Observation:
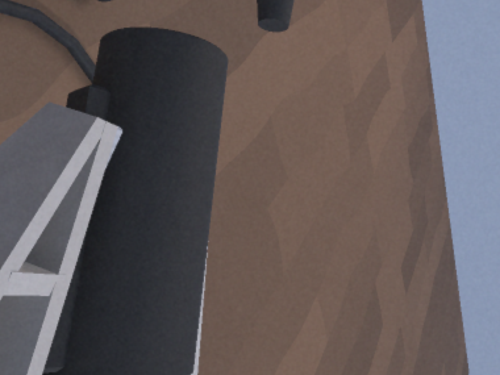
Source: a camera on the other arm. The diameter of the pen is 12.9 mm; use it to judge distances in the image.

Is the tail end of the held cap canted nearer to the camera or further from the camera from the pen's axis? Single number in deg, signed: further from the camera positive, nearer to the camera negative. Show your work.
If it were straight, the held cap would be seen about 69° from end-on
It's seen about 69° from end-on
Its tail end leans 69 - 69 = 0°
So: 0
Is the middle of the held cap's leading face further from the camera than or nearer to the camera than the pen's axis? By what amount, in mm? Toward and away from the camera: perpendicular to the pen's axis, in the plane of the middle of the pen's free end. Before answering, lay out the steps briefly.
Leading end at (166, 51), pen at (273, 25)
Gap along the axis ≈ 2.0 mm
Pushed straight on, it lands at (168, 38)
Its miss has a component of 26.6 px further from the camera
Scale that way ≈ 3.1 px/mm
Offset = 26.6 / 3.1 = 8.6 mm
So: Further, 8.6 mm
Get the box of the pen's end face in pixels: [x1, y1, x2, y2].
[257, 18, 288, 32]
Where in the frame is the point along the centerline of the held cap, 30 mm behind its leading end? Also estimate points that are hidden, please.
(132, 285)
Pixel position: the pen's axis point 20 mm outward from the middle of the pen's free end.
(261, 180)
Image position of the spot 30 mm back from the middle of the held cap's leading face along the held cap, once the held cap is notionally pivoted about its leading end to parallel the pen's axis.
(135, 285)
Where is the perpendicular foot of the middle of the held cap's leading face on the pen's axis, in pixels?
(272, 39)
